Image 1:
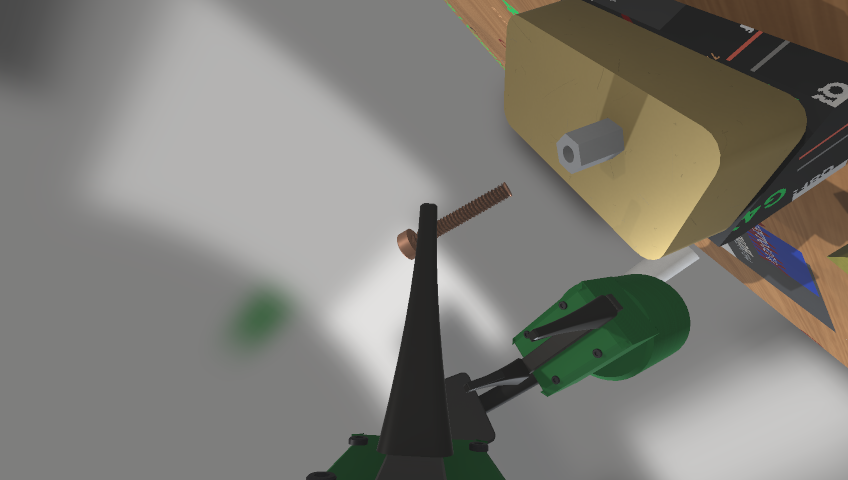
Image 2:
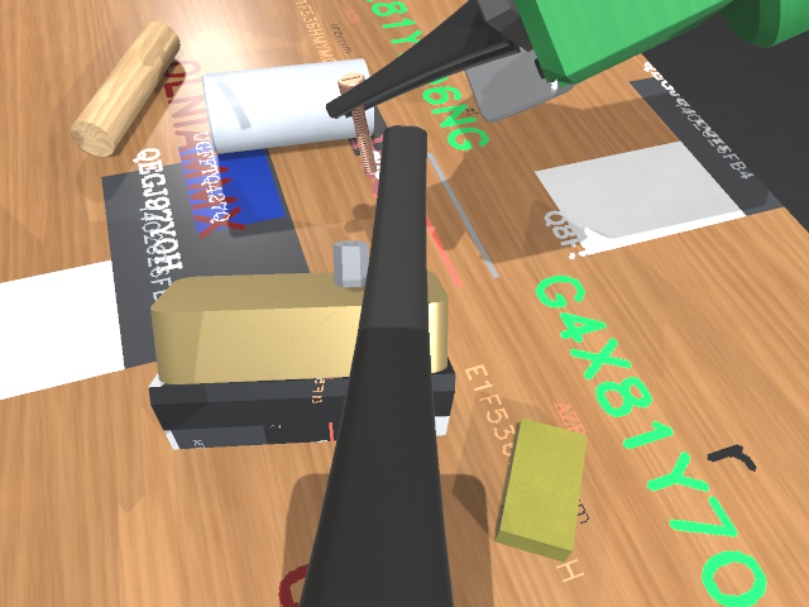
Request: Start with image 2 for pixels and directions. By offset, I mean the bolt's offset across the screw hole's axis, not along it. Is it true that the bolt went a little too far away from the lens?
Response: Yes
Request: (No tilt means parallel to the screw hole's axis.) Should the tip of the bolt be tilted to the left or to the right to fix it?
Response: The tip should be tilted to the left.
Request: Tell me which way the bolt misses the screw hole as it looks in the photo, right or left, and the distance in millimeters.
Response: Right, 7.0 millimeters
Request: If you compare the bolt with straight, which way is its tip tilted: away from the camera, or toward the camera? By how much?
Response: Away from the camera, 27 degrees
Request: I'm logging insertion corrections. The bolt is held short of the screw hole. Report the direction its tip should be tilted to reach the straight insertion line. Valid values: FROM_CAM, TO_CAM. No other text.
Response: TO_CAM
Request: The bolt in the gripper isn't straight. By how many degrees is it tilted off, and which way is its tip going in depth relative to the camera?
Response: 27°, tip away from the camera
